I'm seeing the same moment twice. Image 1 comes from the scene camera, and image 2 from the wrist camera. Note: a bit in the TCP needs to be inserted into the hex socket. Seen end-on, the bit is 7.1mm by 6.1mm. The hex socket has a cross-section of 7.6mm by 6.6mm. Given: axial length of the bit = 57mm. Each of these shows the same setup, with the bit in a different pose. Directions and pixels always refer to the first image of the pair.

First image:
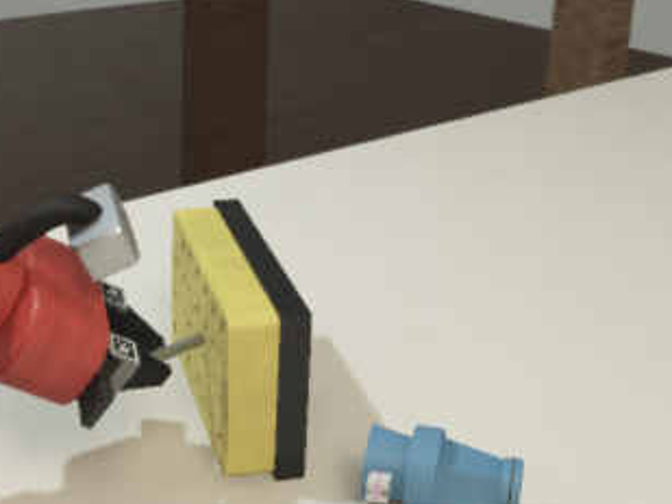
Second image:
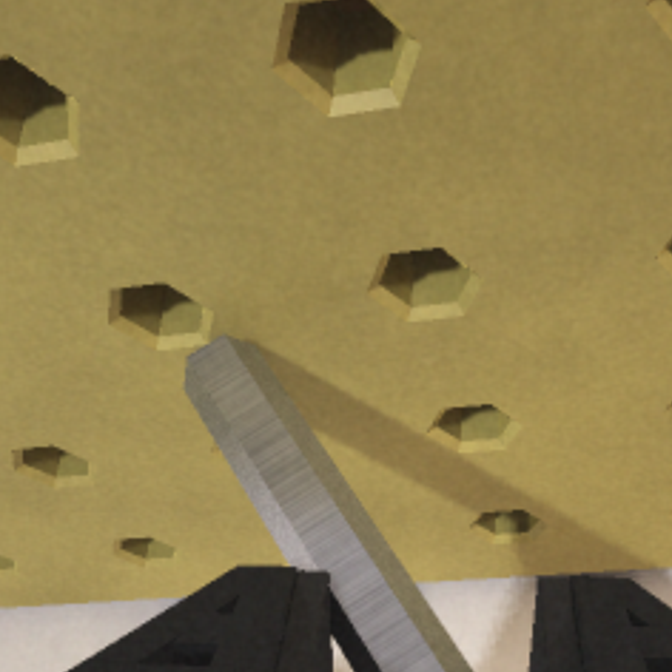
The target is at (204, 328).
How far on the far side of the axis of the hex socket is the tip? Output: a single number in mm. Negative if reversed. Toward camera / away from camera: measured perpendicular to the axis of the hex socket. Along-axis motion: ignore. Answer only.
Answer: -1.6
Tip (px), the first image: (201, 337)

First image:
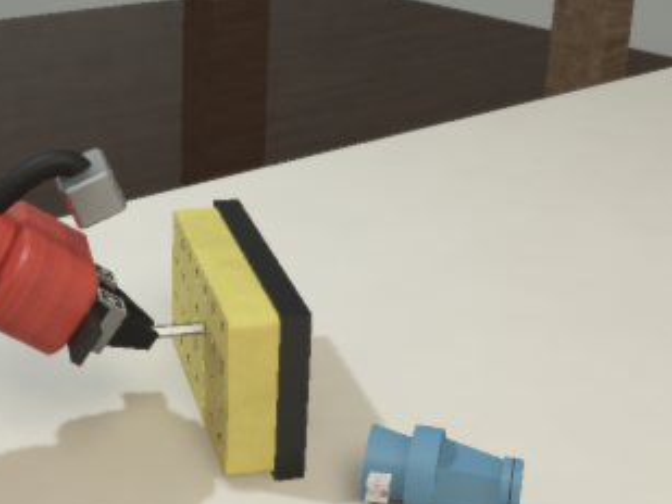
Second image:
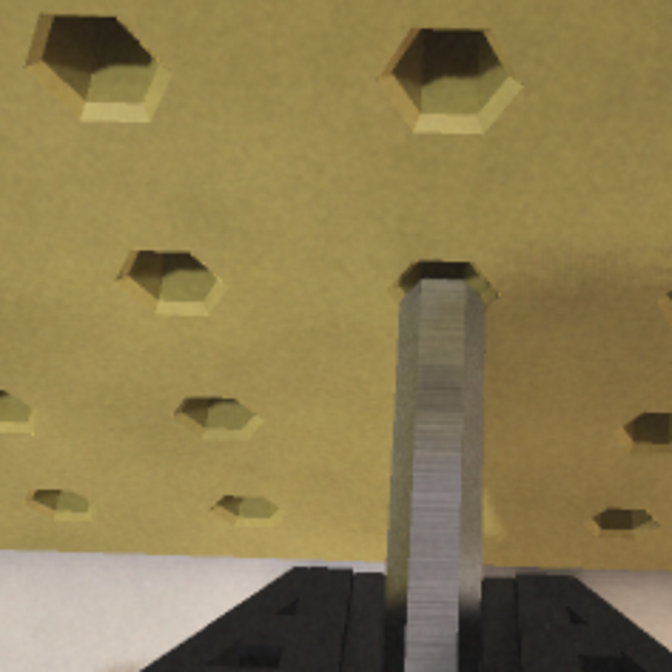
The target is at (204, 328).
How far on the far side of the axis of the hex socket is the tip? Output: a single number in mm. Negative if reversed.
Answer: 0.0
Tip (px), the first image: (203, 328)

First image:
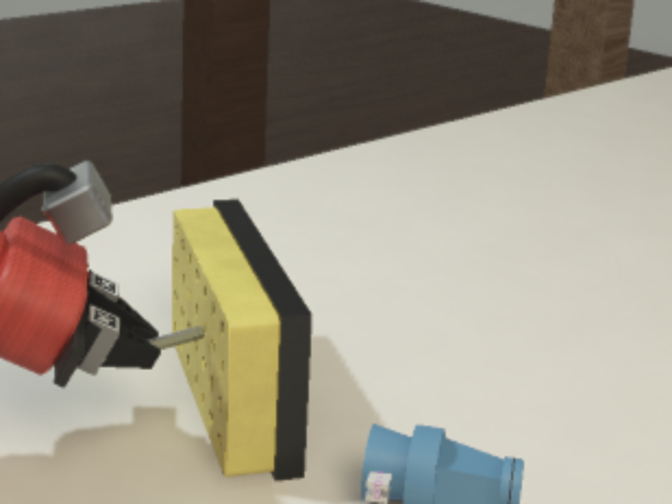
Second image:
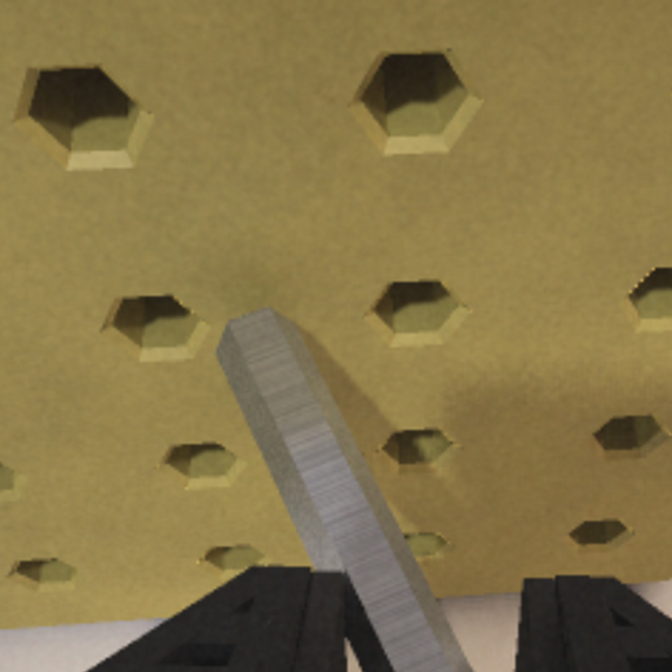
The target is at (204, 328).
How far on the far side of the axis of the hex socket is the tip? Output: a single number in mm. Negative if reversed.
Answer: -8.7
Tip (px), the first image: (201, 331)
